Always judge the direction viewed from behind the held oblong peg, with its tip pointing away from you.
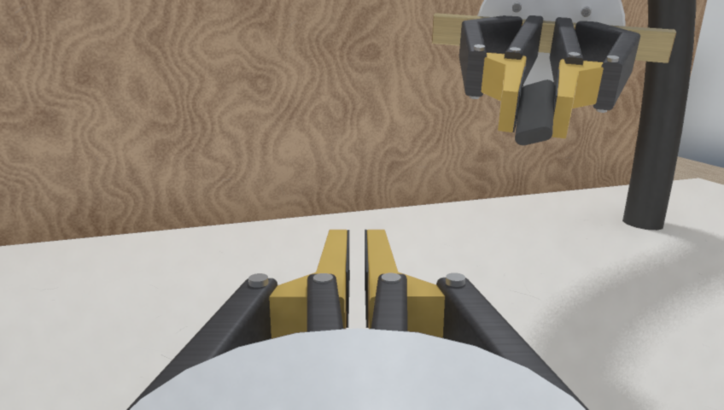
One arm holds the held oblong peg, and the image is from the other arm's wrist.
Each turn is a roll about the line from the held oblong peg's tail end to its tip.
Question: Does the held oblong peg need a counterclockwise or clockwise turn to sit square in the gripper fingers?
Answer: Counterclockwise

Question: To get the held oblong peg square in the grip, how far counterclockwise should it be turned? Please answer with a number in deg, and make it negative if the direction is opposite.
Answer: +23
